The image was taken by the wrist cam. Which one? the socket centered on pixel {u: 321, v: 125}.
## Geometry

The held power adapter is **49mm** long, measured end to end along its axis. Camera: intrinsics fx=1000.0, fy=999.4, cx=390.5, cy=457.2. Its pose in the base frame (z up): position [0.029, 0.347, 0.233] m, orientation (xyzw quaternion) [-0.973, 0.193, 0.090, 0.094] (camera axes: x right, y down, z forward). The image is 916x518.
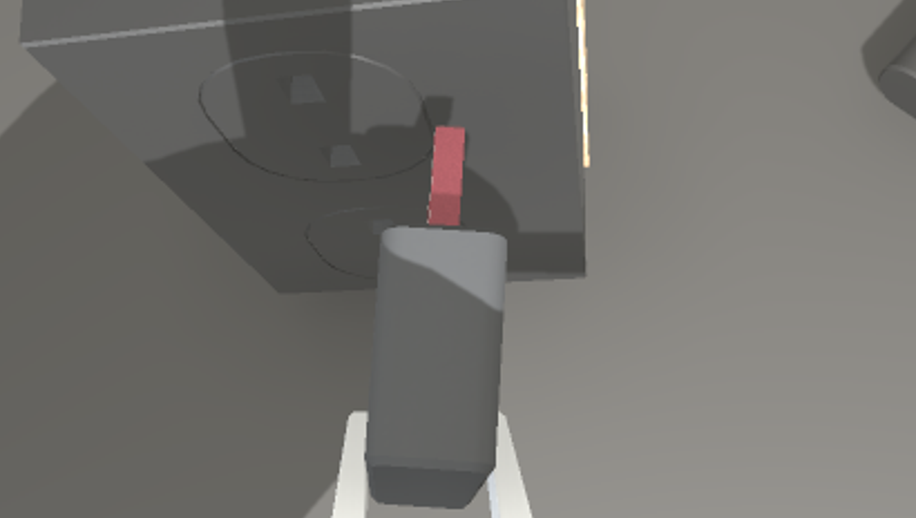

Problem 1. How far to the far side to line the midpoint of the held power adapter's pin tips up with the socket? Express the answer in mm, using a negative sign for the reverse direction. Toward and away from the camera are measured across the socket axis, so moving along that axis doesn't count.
5.1
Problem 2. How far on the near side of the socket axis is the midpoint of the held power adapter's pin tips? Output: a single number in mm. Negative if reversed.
5.1
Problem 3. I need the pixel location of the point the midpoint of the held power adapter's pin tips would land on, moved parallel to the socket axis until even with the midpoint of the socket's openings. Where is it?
(445, 112)
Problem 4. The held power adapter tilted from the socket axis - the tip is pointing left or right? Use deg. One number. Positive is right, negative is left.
3
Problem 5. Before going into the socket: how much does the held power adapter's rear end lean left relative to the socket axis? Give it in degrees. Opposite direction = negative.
3
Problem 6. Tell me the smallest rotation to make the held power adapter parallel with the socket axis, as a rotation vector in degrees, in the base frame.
[1, 0, 3]
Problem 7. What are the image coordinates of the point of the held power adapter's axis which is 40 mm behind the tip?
(427, 431)
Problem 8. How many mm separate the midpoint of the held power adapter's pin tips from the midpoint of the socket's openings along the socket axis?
9.3 mm
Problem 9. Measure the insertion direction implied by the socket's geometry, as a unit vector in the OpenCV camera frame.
[0.02, -0.99, 0.15]
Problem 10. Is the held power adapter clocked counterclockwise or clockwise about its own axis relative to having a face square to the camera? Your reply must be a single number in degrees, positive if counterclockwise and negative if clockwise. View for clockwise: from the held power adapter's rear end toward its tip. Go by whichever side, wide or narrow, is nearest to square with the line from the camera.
-1
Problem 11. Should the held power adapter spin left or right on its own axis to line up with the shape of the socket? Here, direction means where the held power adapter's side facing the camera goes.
Left
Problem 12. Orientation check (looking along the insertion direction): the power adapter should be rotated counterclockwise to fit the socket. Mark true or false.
True
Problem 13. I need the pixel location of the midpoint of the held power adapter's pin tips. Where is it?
(444, 170)
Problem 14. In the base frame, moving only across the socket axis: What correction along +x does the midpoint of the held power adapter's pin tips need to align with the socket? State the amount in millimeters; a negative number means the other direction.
-18.1
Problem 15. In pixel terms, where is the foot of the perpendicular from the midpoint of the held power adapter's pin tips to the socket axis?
(320, 181)
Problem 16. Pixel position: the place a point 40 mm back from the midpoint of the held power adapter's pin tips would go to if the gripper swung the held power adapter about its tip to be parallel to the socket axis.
(442, 432)
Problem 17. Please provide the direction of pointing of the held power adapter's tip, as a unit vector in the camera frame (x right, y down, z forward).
[0.07, -0.99, 0.16]
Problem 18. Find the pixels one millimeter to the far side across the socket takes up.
3.1
